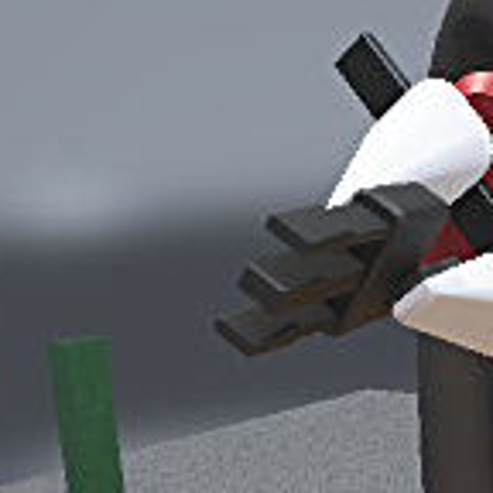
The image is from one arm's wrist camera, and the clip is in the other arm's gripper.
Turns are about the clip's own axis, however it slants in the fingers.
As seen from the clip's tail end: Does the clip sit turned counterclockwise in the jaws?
no
